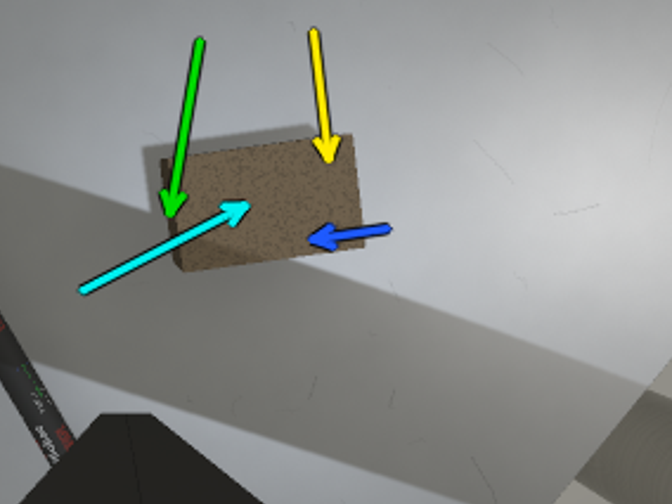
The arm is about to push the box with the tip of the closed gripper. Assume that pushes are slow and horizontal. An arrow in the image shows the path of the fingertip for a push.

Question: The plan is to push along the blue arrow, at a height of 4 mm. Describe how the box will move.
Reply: It slides, and turns clockwise by about 20° (seen from above).
